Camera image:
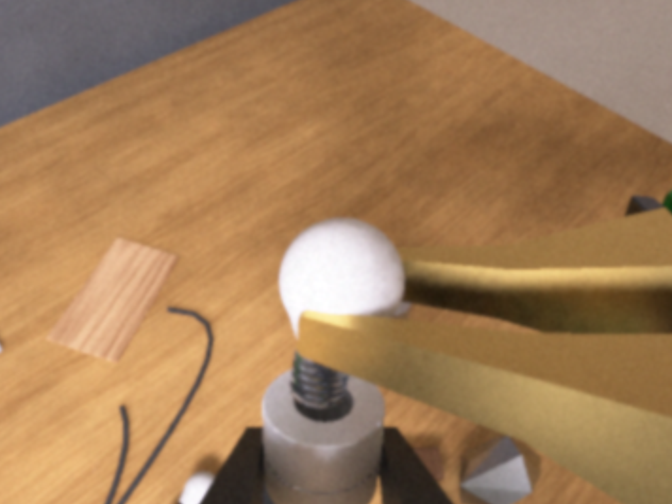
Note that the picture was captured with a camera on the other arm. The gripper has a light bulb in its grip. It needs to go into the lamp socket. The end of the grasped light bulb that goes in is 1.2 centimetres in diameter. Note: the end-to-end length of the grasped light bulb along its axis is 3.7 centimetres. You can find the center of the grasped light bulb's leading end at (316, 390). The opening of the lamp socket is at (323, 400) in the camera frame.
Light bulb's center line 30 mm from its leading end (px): (345, 260)
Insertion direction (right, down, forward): [-0.01, 0.88, 0.47]
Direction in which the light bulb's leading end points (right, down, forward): [-0.17, 0.88, 0.44]
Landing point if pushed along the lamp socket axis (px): (315, 419)
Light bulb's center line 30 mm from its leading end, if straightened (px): (319, 260)
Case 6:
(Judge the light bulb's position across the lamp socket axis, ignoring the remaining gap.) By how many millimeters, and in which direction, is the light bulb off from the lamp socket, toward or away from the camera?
6 mm toward the camera
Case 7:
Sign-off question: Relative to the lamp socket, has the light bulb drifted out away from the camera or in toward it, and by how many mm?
In toward the camera, 6 mm
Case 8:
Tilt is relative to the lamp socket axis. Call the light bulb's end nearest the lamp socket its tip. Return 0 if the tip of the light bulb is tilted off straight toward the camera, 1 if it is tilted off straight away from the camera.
0
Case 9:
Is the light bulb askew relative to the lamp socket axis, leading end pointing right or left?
Left
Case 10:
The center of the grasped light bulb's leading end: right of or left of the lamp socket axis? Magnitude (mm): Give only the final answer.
Left, 2 mm
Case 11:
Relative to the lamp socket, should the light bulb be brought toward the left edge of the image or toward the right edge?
It should be brought toward the right edge.
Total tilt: 9 degrees
